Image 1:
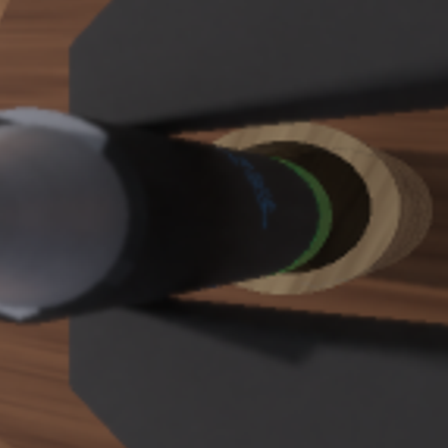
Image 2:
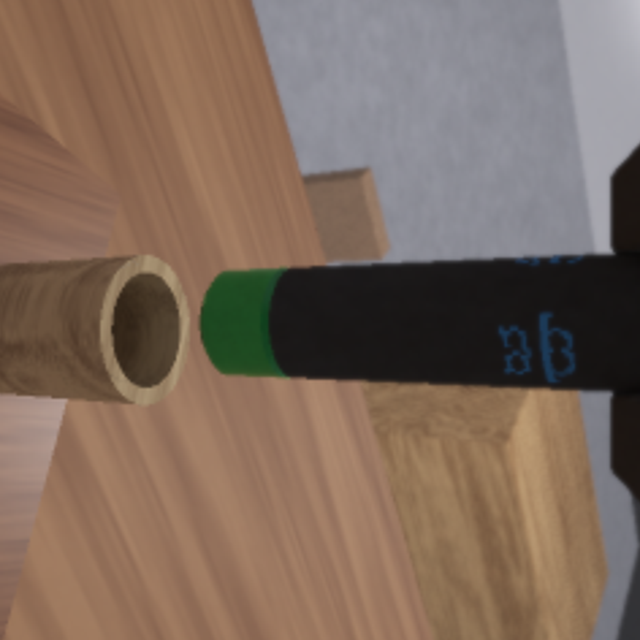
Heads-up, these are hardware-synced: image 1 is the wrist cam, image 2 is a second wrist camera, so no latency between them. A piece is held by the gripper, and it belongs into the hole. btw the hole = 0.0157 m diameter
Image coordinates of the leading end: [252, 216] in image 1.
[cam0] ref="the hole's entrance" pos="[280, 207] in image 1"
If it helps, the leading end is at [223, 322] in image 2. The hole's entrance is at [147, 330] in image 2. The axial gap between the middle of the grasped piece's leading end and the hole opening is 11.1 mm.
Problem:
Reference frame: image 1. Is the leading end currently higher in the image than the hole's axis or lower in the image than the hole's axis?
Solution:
Lower
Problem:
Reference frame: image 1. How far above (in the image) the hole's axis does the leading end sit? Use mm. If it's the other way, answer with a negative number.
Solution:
-1.0
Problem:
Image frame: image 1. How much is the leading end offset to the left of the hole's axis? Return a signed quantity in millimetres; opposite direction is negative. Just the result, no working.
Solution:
1.0
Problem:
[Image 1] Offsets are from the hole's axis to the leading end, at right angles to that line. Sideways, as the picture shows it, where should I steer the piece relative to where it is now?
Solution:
Further right
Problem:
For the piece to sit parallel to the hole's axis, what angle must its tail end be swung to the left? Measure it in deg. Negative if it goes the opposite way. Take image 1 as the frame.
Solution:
-1
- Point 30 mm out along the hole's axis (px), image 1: [232, 206]
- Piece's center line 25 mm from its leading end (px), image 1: [200, 216]
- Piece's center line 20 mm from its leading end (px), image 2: [379, 322]
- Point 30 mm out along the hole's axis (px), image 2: [364, 331]
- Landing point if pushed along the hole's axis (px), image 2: [152, 322]
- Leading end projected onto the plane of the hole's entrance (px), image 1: [268, 216]
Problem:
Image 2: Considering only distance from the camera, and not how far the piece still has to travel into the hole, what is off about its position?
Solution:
It is too far from the camera
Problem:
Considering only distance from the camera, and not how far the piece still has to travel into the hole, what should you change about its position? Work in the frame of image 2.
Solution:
Move it closer to the camera
